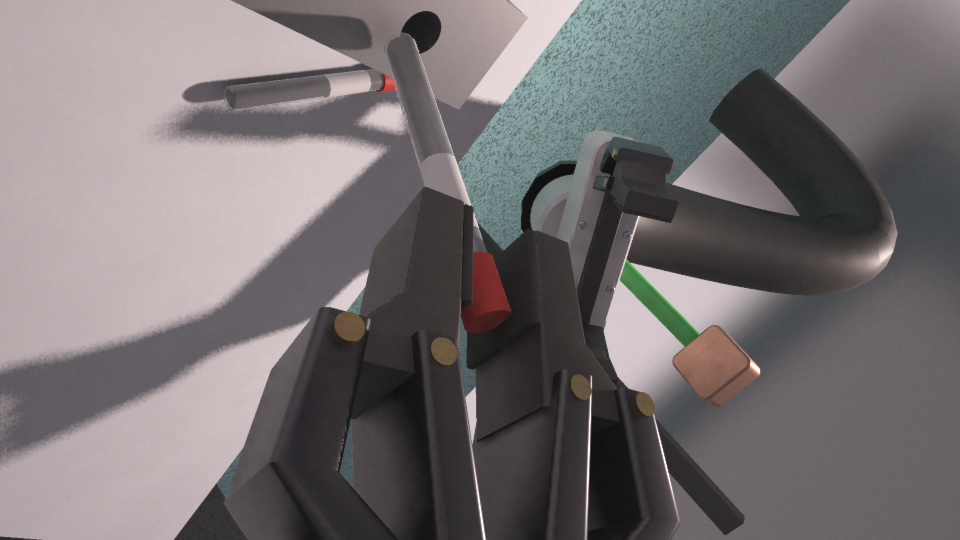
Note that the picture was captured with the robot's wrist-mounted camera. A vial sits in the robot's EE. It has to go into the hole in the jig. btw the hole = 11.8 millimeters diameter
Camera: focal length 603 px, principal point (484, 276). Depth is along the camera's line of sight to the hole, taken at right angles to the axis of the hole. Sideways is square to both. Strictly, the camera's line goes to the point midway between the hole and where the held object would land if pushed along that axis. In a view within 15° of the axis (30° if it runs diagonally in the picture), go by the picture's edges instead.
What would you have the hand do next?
Swing the vial's rear end 16° right, pivoting on its leading end. Move the vial 6 mm right and 5 mm farther from the camera. Then guide it straight in.
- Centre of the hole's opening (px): (420, 33)
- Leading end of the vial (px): (399, 44)
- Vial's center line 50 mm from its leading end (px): (453, 213)
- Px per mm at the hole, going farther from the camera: 3.1
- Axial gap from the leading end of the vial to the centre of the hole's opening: 3 mm
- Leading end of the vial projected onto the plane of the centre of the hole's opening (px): (393, 37)
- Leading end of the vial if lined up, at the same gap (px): (426, 39)
